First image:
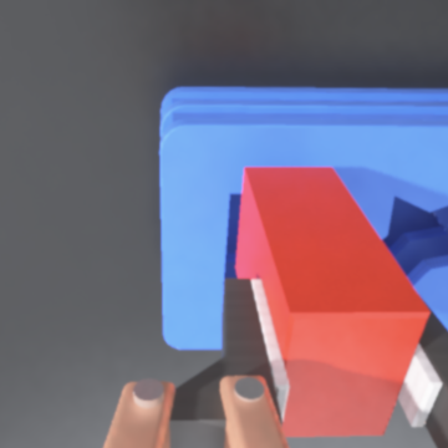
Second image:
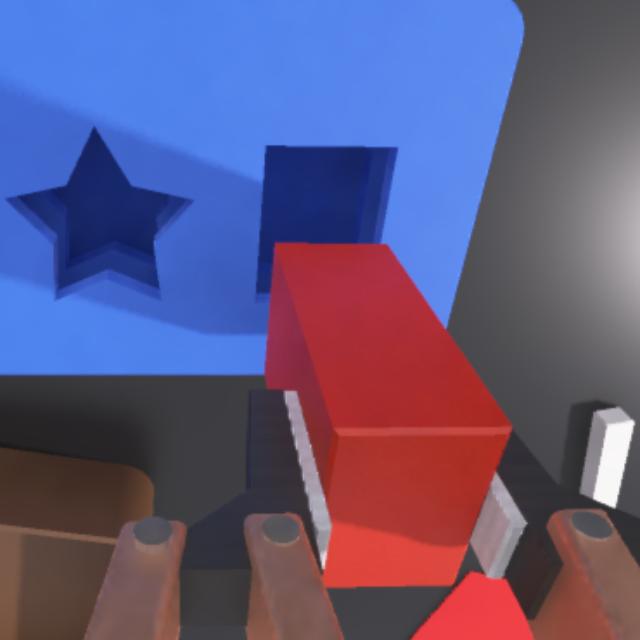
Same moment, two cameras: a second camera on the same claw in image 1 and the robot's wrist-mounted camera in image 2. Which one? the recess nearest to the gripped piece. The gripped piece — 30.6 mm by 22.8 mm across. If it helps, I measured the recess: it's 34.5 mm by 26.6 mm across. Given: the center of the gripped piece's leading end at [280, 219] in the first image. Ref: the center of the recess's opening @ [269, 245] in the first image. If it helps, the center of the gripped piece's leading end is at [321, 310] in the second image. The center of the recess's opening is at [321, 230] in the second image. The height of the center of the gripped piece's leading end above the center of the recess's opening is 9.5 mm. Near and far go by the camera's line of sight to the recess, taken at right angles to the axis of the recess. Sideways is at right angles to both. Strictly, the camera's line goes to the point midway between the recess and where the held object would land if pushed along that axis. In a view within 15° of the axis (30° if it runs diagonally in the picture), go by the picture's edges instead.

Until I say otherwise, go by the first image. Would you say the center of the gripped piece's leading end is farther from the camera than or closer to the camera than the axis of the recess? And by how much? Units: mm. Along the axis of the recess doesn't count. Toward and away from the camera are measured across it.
closer, 13.0 mm
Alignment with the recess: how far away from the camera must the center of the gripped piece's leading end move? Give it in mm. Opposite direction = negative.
13.0
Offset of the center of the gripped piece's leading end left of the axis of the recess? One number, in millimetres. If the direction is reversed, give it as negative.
-5.5
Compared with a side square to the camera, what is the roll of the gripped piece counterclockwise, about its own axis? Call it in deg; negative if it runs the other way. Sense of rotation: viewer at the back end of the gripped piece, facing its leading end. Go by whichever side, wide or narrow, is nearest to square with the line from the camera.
-25.0
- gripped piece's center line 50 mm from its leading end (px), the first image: [326, 339]
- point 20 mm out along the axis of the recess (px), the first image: [281, 283]
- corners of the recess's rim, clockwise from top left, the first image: [229, 193], [321, 193], [303, 290], [222, 291]
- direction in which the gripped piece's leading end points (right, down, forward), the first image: [-0.04, -0.59, 0.80]
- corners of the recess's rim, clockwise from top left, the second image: [265, 145], [398, 146], [369, 304], [254, 303]
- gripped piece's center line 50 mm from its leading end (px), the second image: [379, 462]
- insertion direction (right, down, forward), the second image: [-0.03, -0.59, 0.81]
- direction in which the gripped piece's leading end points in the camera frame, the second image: [-0.04, -0.59, 0.80]
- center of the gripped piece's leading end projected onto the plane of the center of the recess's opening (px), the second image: [313, 291]
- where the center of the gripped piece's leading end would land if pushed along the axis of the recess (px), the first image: [274, 203]
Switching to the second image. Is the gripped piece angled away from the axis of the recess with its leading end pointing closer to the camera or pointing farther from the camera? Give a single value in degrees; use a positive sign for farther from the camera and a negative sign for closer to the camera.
-0.5
